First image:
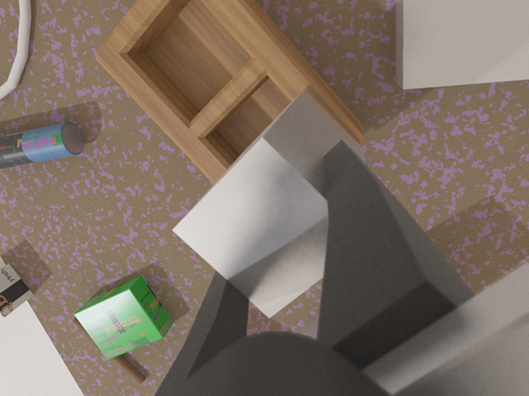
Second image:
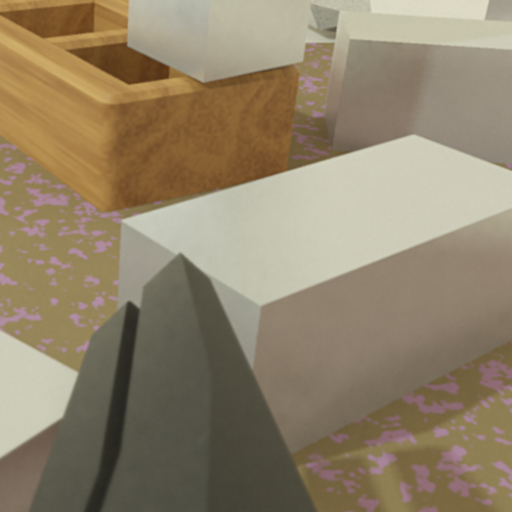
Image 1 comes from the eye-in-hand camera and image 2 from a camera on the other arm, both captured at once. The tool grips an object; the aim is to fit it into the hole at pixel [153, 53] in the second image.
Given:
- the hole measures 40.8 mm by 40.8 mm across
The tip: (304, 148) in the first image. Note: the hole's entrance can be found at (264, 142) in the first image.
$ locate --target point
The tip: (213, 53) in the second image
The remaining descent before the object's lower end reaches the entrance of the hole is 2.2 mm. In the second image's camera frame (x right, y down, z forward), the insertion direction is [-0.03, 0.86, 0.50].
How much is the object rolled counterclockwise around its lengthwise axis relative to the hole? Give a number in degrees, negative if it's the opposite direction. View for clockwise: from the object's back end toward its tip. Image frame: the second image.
3
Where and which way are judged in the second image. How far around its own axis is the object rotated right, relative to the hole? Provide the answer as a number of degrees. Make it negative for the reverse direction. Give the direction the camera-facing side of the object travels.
3
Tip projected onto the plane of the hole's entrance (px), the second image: (213, 61)
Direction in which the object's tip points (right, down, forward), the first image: [0.20, -0.37, 0.91]
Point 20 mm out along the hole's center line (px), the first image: (254, 153)
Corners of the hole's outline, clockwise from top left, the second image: (60, 44), (172, 30), (251, 64), (131, 82)
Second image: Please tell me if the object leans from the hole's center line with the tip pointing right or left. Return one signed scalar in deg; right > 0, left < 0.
0
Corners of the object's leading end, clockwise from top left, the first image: (304, 88), (364, 149), (304, 203), (247, 147)
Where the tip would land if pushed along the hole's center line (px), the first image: (304, 147)
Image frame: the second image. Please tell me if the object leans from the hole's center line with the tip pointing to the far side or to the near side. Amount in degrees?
2 degrees to the far side
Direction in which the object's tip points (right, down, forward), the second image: [-0.03, 0.85, 0.53]
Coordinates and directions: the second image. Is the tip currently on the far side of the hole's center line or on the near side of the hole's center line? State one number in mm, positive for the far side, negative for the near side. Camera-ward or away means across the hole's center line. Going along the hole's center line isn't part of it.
-4.1
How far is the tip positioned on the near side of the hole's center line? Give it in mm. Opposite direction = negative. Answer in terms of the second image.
4.1
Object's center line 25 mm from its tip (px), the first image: (296, 166)
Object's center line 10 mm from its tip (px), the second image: (216, 19)
